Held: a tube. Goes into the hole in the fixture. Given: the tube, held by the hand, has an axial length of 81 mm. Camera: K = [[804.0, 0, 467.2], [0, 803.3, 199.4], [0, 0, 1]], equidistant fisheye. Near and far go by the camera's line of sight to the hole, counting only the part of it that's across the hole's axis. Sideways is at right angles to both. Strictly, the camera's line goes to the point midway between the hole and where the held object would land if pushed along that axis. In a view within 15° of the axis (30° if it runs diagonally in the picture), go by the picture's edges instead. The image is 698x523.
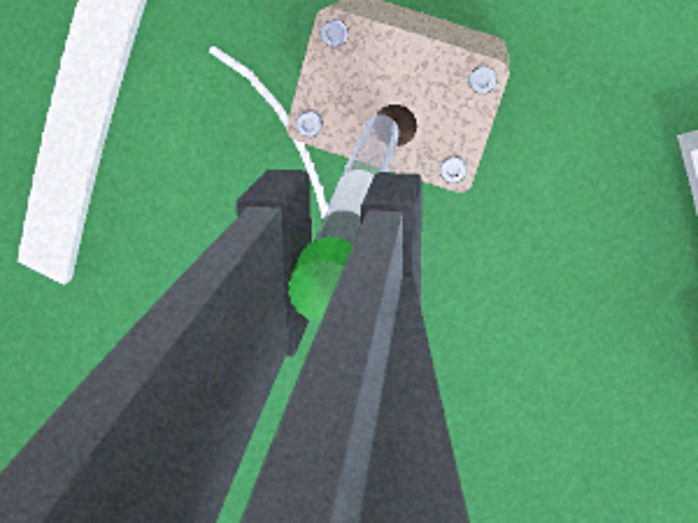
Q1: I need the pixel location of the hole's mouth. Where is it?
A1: [395, 125]
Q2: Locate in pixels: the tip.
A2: [381, 131]
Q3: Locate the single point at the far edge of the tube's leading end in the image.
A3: [374, 144]
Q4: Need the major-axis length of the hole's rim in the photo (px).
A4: 44
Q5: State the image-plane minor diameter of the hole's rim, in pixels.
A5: 42
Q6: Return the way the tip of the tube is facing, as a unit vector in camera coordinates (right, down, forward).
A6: [0.00, -0.37, 0.93]
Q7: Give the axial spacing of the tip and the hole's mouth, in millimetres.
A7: 4
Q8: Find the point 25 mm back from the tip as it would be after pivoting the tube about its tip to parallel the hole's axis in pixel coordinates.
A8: [364, 160]
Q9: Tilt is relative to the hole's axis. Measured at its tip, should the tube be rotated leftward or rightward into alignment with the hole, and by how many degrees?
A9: Rightward, 3°
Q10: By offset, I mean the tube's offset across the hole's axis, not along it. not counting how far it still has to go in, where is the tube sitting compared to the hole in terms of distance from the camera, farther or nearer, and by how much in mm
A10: farther, 2 mm
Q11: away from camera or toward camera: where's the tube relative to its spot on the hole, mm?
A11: away from camera, 2 mm
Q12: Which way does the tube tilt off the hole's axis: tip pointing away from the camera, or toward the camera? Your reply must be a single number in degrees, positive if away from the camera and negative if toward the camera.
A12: -1
